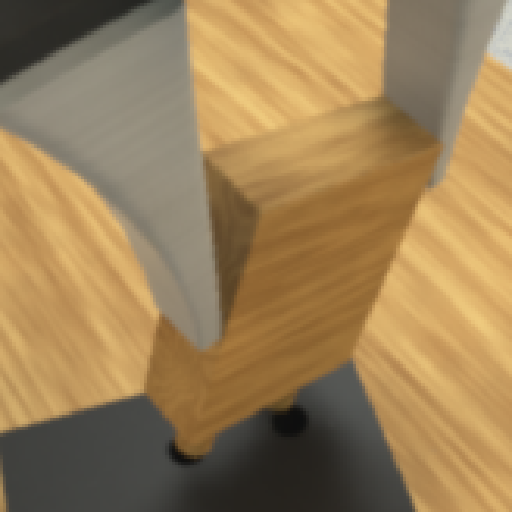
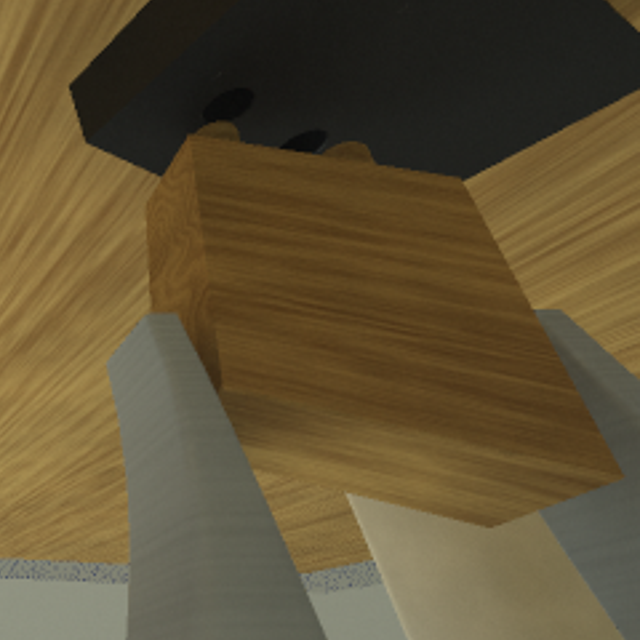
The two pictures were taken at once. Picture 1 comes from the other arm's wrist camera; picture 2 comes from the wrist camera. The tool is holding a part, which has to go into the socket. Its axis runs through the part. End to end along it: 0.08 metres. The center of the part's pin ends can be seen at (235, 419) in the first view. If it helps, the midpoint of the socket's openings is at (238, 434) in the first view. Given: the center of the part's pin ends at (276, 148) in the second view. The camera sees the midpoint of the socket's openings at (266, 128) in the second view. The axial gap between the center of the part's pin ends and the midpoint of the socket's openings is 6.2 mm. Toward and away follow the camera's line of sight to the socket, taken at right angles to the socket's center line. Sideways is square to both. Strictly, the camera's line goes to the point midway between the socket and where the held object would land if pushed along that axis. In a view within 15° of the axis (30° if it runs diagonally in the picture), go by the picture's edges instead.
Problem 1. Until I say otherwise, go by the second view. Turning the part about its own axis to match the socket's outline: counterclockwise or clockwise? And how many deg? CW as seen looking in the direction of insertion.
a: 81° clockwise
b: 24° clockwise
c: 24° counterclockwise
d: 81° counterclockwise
b
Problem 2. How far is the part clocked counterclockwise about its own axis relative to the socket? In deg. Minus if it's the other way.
24
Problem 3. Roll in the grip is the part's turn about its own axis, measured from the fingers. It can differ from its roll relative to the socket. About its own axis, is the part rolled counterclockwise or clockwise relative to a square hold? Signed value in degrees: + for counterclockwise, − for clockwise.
-1
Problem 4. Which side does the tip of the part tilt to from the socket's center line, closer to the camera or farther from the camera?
farther
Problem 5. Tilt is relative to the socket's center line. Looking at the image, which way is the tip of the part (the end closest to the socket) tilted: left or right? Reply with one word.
right
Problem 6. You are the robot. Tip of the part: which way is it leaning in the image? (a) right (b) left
a
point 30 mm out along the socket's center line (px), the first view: (226, 357)
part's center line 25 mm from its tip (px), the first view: (258, 348)
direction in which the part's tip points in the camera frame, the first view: [-0.30, 0.62, 0.72]
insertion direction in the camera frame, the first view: [-0.02, 0.57, 0.82]
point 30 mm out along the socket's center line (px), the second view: (318, 230)
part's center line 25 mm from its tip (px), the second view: (295, 220)
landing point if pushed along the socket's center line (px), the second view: (266, 128)
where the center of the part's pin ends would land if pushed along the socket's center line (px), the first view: (237, 434)
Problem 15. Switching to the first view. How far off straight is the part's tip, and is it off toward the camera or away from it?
2°, toward the camera
